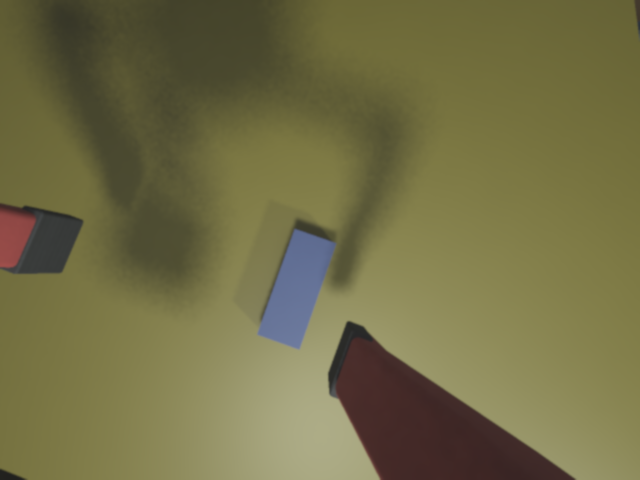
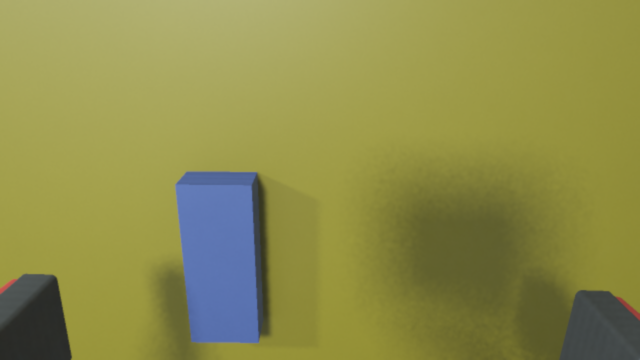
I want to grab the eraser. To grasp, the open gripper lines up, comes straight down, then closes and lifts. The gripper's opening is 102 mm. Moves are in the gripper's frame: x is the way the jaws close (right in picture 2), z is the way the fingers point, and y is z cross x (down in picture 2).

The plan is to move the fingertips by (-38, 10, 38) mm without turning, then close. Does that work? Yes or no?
No

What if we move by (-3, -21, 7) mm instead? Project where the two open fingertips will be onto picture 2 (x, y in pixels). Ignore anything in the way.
(55, 207) and (556, 222)

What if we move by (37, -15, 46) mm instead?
(269, 179) and (624, 190)

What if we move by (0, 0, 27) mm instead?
(121, 252) and (513, 264)

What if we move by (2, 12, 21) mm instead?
(123, 307) and (523, 318)
